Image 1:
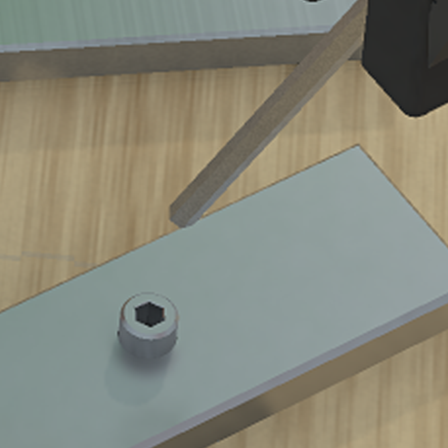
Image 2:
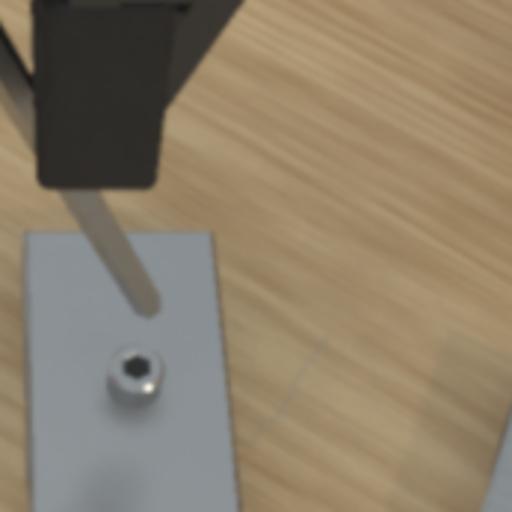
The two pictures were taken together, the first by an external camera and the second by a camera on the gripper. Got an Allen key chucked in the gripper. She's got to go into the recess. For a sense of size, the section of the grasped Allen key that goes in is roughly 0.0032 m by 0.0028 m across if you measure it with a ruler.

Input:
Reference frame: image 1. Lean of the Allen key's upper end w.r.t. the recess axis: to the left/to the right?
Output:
right

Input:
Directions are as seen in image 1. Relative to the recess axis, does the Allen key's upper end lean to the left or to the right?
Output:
right

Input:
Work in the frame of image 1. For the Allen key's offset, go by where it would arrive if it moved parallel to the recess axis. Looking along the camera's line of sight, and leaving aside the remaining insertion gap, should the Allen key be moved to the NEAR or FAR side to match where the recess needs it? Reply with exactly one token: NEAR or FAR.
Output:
NEAR

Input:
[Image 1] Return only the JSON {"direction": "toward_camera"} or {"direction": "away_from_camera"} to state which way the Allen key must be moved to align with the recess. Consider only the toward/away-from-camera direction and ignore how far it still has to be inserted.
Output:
{"direction": "toward_camera"}

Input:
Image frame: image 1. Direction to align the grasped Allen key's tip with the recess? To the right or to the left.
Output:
left

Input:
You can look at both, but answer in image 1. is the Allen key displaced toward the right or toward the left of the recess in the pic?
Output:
toward the right
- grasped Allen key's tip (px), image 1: (180, 216)
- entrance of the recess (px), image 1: (149, 313)
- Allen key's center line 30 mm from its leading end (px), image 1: (313, 72)
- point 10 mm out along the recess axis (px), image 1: (156, 257)
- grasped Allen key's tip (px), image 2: (148, 305)
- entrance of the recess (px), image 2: (136, 366)
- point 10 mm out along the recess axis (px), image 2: (144, 316)
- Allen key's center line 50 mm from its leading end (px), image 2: (16, 90)
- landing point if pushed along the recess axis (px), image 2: (136, 384)
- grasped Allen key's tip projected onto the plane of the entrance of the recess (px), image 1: (169, 306)
